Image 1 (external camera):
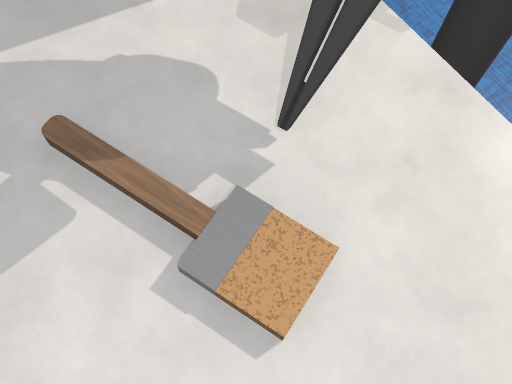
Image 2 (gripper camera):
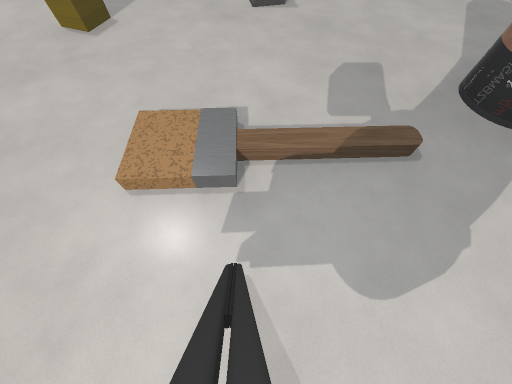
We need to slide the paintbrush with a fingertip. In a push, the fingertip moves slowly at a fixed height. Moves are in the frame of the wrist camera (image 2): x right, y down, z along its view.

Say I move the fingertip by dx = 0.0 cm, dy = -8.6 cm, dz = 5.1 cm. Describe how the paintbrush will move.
It slides along with almost no turn.
